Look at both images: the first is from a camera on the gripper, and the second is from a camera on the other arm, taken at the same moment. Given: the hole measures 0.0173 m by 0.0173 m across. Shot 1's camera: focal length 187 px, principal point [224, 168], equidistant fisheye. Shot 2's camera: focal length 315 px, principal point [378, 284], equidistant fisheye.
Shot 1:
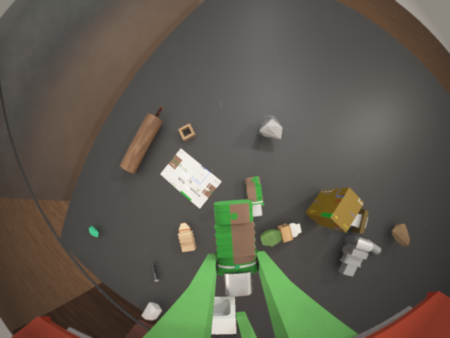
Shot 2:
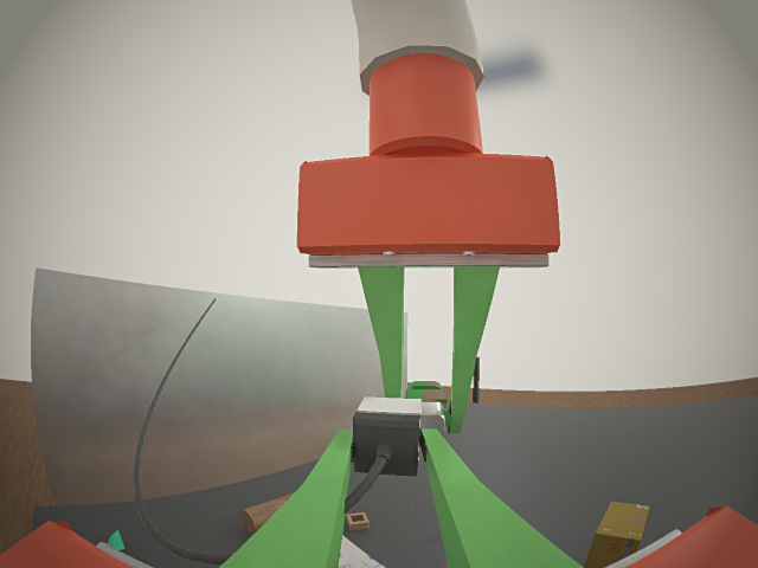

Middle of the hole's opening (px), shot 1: [216, 307]
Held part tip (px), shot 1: [238, 289]
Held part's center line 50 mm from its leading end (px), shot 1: [233, 216]
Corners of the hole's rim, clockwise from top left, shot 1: [204, 299], [230, 298], [230, 315], [201, 315]
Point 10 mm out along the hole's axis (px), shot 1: [215, 295]
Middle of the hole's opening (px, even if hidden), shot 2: [392, 422]
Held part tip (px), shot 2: [426, 431]
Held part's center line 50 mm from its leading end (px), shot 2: [425, 396]
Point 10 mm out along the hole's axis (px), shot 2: [394, 413]
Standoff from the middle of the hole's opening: 9 mm
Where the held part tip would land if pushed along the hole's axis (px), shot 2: [425, 440]
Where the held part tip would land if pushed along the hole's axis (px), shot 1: [238, 298]

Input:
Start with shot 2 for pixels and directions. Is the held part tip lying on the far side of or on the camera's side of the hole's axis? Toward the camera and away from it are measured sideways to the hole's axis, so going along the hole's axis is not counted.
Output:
Far side

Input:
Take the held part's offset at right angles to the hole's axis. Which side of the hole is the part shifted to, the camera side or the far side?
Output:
The far side, 7 mm.

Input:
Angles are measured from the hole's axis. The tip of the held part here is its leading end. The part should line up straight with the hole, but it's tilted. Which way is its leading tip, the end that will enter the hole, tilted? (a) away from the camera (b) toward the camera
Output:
b

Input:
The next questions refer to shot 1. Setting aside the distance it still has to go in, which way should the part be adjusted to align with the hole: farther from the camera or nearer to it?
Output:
Nearer

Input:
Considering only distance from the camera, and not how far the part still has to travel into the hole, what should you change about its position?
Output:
Move it closer to the camera
